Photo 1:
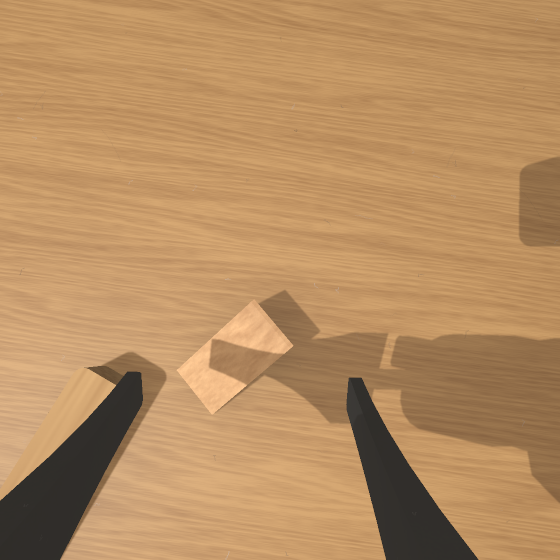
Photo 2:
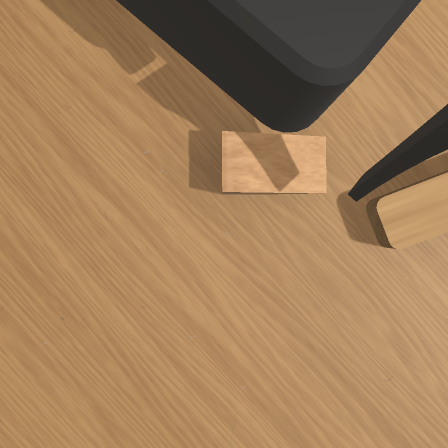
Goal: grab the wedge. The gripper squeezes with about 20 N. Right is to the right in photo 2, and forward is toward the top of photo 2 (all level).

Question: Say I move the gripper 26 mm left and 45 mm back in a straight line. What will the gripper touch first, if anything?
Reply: Nothing
